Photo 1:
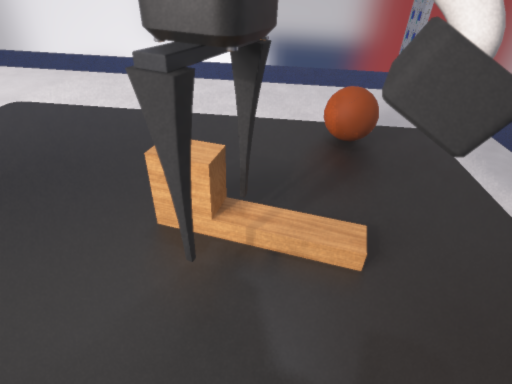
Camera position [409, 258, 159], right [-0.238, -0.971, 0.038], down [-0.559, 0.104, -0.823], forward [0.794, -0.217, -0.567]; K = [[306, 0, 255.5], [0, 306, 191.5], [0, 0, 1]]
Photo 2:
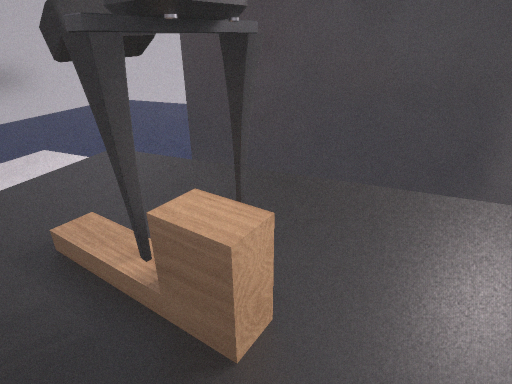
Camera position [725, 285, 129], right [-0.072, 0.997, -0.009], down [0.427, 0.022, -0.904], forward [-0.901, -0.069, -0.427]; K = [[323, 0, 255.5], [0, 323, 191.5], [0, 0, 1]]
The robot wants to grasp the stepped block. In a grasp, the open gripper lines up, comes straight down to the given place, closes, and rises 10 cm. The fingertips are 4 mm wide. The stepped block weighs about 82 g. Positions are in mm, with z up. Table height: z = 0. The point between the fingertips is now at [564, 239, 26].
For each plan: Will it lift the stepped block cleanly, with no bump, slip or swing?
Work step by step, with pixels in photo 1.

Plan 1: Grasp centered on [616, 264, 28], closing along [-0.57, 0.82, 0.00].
Open fingertips: [139, 200] and [210, 167]
Their height above the table: 28 mm
Way in: clear.
The fingers overlap it by 33 mm from their tips.
Width at the pads: 34 mm
Once gripped, the pads press on it about 10° from head-on.
Weight: about 82 g
Center of mass: [226, 202], 45 mm horizontally from the middle of where it's gripped
The pads can hold that.
Answer: Yes.
